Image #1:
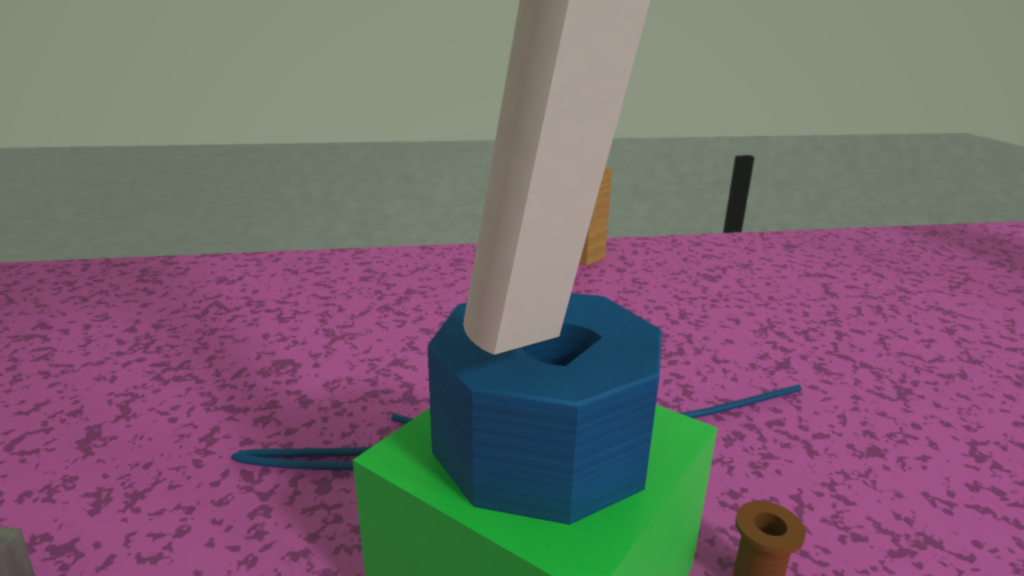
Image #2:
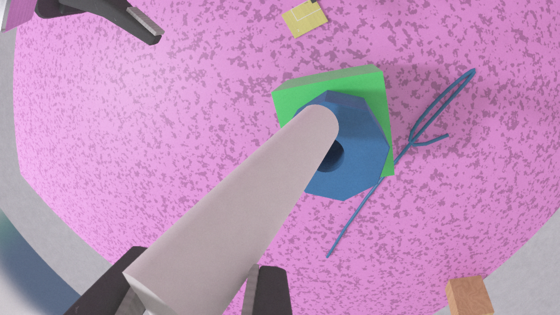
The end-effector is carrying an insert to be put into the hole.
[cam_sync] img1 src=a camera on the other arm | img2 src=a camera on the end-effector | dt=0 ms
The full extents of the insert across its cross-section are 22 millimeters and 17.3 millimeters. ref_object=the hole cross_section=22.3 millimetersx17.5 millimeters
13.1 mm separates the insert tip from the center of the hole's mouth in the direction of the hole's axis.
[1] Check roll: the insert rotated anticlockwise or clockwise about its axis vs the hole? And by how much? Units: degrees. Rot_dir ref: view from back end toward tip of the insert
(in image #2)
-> 18° clockwise
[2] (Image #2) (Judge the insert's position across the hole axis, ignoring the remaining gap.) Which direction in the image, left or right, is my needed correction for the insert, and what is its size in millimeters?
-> Right, 7.3 mm
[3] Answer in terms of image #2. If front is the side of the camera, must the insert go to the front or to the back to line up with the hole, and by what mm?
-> To the back, 20.6 mm.
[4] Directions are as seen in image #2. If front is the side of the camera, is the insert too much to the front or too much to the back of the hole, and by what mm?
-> Too much to the front, 20.6 mm.
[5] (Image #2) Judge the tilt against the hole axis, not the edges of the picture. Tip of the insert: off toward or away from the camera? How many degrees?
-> Toward, 4°
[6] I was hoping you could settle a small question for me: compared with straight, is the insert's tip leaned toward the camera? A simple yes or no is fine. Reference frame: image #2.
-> Yes
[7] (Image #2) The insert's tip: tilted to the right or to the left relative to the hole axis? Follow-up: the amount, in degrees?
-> 11° right
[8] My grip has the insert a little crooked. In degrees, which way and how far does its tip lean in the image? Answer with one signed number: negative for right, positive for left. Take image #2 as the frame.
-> -11°
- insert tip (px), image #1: x=511, y=329
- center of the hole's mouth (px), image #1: x=563, y=343
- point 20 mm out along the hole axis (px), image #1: x=567, y=272
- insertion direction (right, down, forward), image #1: [-0.02, 0.91, 0.41]
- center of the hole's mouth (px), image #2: x=325, y=155
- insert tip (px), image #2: x=317, y=125
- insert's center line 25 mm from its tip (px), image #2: x=299, y=146
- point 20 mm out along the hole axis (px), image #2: x=322, y=171
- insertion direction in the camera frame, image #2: [0.22, -0.42, 0.88]
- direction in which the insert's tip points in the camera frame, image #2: [0.40, -0.44, 0.80]
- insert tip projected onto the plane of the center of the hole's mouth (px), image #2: x=319, y=118
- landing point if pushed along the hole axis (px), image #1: x=510, y=378
